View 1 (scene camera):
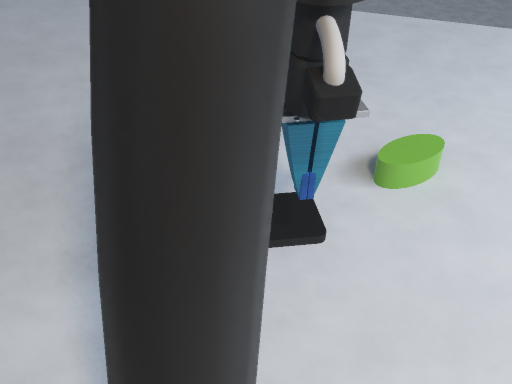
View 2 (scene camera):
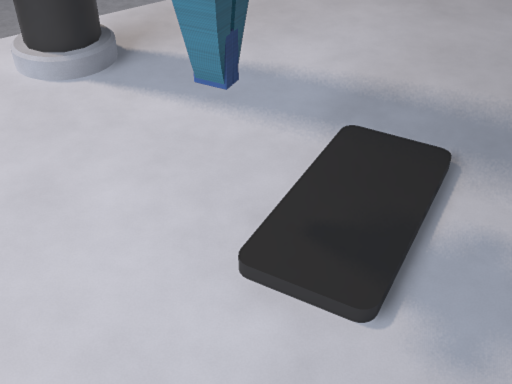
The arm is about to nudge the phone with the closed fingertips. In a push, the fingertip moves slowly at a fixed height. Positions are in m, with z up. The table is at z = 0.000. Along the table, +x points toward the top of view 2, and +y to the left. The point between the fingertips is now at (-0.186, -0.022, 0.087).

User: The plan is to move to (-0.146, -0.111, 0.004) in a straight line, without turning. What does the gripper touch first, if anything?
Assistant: The phone
